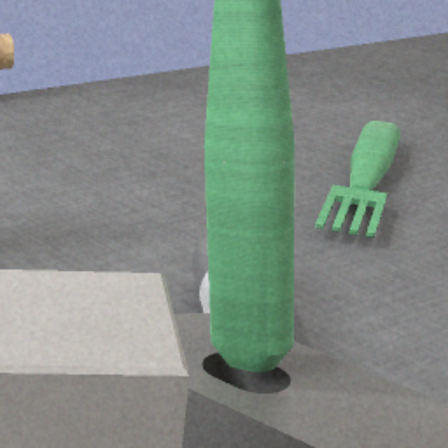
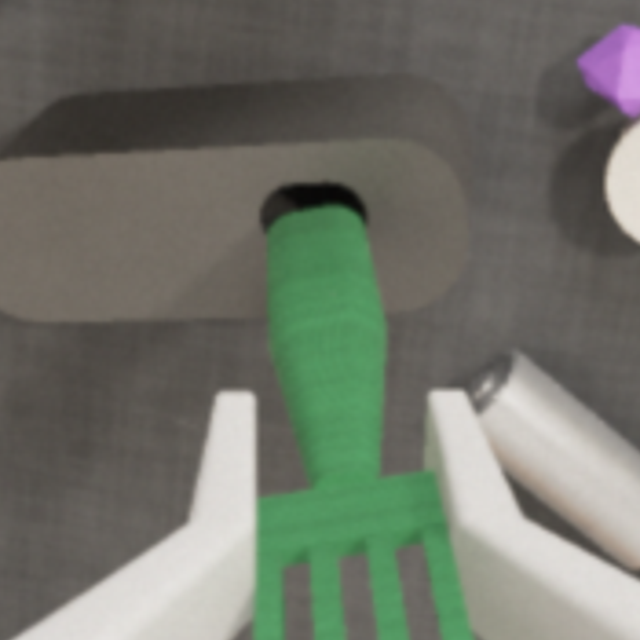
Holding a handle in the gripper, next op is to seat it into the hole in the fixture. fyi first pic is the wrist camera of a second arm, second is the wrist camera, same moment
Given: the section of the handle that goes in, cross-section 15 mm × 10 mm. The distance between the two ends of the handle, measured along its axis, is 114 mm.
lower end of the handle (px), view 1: [252, 363]
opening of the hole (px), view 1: [246, 371]
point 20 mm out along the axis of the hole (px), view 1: [261, 265]
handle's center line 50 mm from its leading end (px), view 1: [247, 64]
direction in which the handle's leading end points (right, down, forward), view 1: [0.07, 0.88, 0.46]
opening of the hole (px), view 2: [313, 218]
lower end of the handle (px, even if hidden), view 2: [314, 231]
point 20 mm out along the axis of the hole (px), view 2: [295, 270]
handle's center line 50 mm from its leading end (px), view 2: [332, 380]
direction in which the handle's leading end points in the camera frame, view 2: [0.01, -0.24, 0.97]
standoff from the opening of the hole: 0.001 m
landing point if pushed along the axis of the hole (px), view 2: [315, 229]
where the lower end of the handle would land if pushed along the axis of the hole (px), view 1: [251, 368]

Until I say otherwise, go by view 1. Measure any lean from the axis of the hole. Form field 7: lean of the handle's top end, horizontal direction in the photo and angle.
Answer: Left, 8°

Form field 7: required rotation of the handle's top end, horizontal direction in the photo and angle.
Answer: Right, 8°

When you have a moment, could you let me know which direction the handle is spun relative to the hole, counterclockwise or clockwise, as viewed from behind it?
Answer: Counterclockwise

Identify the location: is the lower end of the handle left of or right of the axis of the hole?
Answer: right

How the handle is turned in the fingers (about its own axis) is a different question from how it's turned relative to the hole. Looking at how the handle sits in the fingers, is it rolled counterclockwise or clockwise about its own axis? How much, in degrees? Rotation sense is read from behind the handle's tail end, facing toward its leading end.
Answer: counterclockwise, 10 deg

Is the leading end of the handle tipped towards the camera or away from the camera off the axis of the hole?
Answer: towards

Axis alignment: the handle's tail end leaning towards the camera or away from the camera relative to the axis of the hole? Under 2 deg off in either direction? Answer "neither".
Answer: away

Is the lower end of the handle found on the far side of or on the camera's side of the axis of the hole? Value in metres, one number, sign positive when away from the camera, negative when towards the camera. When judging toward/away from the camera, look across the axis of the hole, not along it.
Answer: 0.002

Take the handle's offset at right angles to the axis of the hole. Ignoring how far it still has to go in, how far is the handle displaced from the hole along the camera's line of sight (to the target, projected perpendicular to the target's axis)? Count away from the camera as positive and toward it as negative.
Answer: +2 mm
